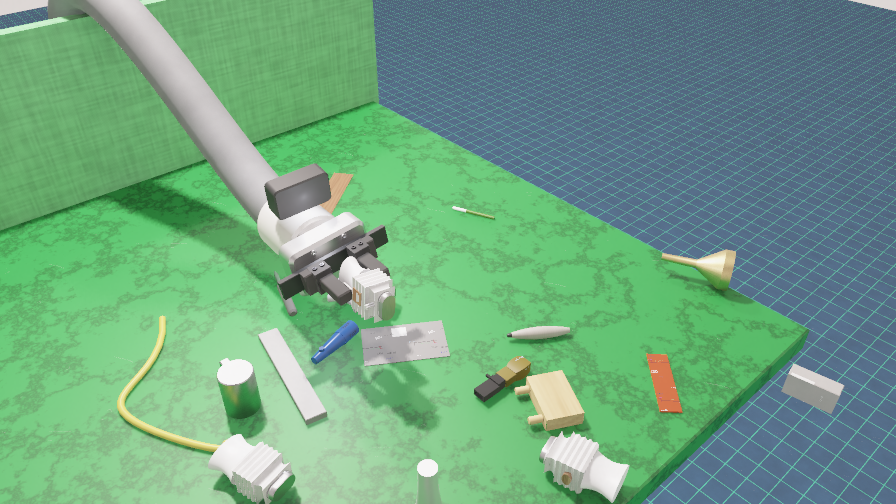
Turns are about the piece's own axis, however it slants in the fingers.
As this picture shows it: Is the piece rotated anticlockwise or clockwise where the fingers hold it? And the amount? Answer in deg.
Clockwise, 15.8°
